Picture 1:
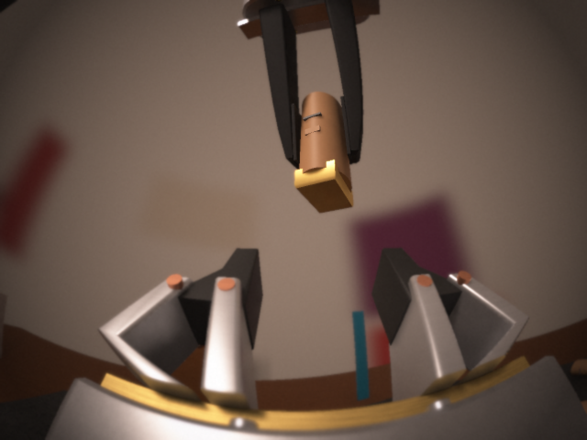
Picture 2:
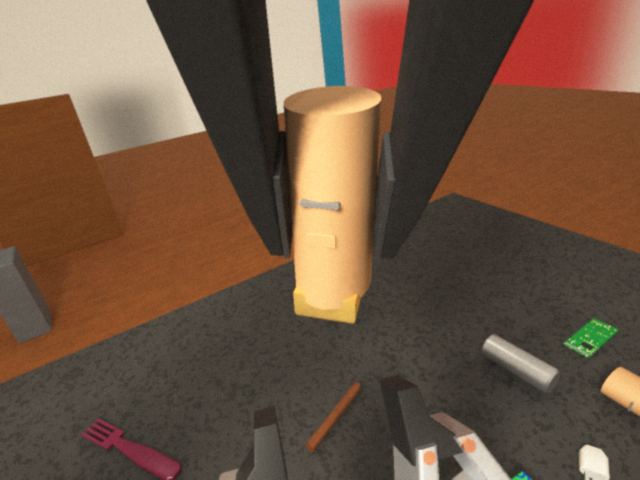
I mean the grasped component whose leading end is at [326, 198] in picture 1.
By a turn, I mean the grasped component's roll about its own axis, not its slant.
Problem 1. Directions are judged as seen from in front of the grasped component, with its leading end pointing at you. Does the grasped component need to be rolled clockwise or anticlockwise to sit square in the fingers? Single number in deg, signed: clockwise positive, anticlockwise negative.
12

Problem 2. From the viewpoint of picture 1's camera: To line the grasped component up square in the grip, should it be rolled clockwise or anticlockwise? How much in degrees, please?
Clockwise, 12°
